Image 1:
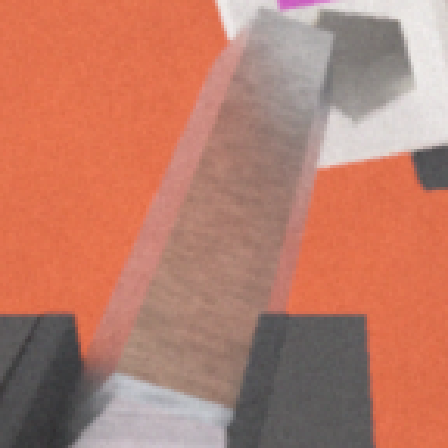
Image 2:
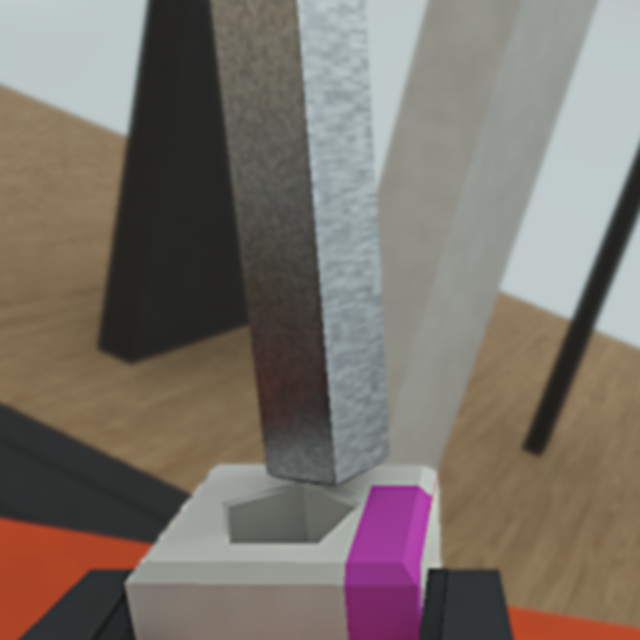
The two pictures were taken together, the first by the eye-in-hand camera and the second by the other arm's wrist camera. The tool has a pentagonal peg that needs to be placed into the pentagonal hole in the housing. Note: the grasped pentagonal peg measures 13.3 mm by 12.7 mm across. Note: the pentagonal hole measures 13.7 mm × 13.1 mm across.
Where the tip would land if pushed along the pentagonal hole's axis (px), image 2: (328, 481)
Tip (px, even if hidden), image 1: (281, 62)
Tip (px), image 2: (327, 465)
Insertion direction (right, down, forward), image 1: [-0.01, -0.46, 0.89]
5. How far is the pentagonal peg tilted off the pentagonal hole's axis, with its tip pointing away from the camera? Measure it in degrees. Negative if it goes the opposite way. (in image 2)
0
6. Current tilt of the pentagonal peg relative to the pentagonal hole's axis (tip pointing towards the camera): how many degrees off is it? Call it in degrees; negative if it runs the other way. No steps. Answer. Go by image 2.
0
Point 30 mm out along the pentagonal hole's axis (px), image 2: (253, 216)
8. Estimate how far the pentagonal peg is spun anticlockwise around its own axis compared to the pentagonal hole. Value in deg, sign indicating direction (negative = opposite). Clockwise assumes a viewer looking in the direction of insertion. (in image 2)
-16
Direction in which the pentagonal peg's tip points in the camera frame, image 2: [0.00, 0.92, 0.39]
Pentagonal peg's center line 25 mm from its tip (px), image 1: (244, 175)
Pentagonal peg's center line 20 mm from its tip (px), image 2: (312, 286)
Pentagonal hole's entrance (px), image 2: (286, 513)
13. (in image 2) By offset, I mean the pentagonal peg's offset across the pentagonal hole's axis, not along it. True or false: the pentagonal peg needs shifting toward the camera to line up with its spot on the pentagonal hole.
True
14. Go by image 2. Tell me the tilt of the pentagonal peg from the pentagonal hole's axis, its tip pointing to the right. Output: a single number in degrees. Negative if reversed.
0
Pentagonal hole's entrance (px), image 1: (357, 65)
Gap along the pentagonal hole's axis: 2 mm
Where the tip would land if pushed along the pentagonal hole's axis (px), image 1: (283, 54)
